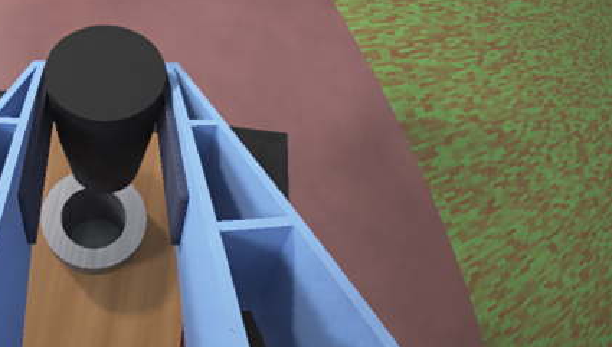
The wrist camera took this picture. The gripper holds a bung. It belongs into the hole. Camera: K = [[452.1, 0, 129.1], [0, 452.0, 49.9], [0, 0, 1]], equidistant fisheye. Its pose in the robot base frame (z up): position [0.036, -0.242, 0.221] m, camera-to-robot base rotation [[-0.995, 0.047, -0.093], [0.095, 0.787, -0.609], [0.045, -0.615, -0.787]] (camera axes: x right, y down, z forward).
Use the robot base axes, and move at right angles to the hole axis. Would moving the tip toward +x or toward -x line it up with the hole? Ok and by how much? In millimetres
+x, 4 mm
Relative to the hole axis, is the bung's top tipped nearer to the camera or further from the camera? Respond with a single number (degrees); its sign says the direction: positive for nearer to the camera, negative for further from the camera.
-3
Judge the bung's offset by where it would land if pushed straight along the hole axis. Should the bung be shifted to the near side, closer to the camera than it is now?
Yes
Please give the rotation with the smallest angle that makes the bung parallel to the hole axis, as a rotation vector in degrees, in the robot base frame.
[-3, 0, 0]
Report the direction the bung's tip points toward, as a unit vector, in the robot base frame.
[0.01, 0.05, -1.00]
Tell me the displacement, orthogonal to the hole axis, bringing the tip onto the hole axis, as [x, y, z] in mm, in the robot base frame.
[4.2, 2.3, 0.0]
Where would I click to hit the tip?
(104, 162)
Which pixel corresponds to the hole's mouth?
(93, 217)
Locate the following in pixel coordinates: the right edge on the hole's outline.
(126, 215)
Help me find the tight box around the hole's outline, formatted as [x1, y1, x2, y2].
[61, 187, 126, 248]
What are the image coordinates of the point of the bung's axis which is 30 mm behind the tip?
(104, 97)
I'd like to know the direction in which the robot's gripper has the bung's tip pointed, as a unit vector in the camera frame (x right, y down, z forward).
[-0.05, 0.66, 0.75]
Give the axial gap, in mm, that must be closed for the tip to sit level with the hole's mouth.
42 mm
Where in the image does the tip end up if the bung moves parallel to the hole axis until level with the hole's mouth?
(105, 210)
